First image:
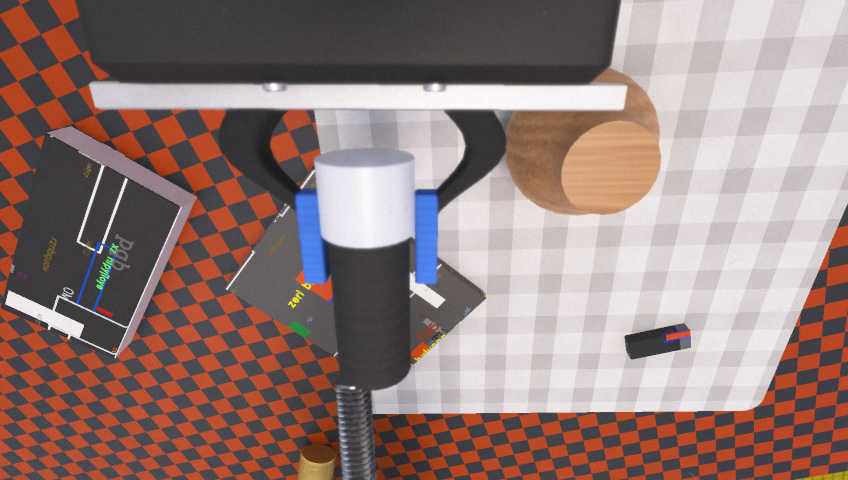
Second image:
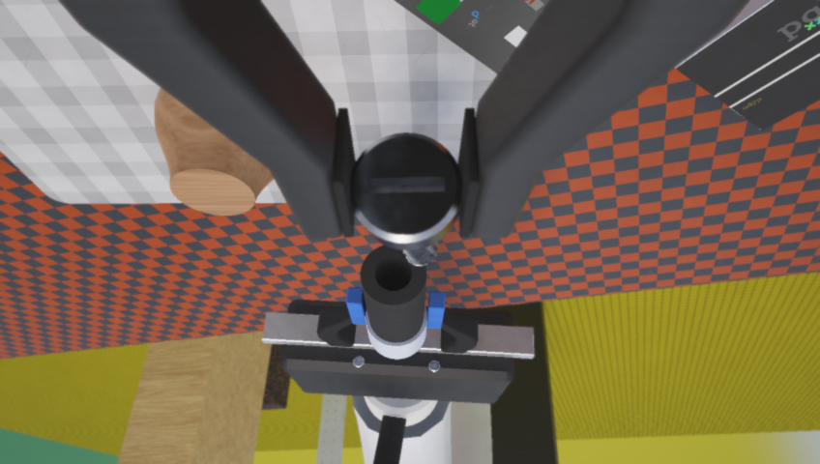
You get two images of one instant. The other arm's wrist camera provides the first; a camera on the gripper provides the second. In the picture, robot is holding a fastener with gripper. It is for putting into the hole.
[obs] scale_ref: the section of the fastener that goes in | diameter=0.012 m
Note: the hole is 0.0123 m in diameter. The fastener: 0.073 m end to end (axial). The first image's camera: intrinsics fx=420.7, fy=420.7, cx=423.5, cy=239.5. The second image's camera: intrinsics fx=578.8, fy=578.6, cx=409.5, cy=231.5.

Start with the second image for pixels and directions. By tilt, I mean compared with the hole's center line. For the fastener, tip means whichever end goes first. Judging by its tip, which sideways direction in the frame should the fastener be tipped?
Left
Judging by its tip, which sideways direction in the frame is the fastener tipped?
Right
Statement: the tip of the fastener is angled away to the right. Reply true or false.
true
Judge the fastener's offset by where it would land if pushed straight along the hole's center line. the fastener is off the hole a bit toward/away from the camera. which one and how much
away, 4.7 mm
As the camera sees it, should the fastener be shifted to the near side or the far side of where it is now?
the near side
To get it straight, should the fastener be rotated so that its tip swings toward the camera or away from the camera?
Toward the camera
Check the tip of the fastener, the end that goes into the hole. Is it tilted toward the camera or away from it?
Away from it
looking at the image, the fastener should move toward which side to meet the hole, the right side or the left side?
the left side
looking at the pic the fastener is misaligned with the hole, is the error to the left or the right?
to the right
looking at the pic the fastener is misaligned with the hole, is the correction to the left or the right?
to the left
